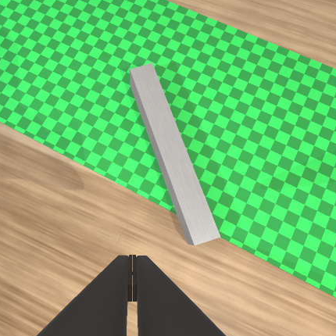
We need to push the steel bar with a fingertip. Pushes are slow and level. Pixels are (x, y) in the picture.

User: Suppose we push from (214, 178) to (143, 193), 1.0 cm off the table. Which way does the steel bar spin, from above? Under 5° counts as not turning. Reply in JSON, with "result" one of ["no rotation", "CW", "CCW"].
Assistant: {"result": "CW"}
